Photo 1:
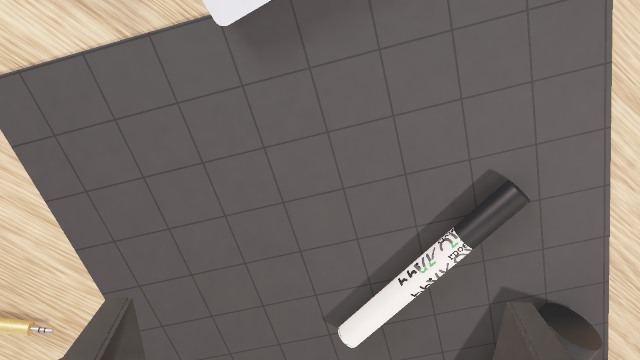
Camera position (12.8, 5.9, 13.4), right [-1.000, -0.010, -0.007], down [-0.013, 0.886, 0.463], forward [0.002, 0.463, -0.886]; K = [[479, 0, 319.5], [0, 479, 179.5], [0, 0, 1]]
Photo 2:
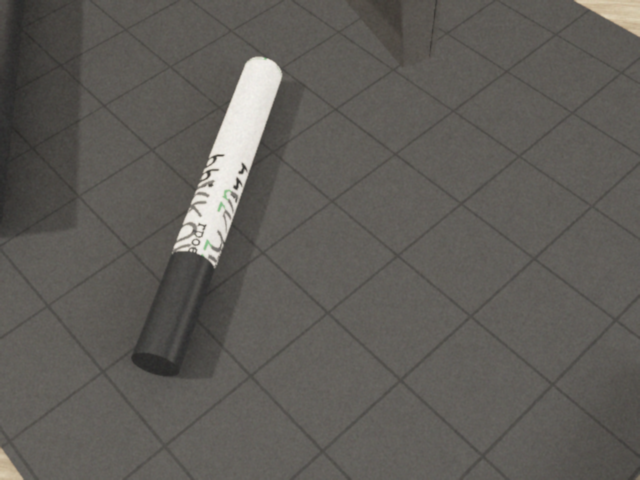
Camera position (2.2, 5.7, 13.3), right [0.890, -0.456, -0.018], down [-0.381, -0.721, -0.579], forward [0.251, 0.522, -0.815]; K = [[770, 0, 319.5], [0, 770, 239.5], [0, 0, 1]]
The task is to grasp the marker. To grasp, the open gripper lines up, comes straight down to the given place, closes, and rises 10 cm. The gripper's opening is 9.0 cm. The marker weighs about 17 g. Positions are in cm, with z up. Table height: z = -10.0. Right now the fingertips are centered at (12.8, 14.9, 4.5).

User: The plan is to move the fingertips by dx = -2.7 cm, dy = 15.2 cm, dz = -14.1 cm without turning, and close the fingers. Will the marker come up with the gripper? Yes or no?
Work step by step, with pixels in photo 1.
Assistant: Open fingertips: (291, 344) and (427, 345)
Their height above the table: 0.5 cm
Way in: clear.
The fingers overlap it by 1.1 cm from their tips.
They only catch its edge, so the first finger pushes it aside.
Answer: No

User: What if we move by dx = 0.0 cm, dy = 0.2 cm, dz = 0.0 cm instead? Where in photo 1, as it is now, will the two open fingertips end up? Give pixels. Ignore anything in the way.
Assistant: (142, 339) and (496, 343)

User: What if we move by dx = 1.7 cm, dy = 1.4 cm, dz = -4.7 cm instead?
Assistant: (143, 262) and (399, 265)
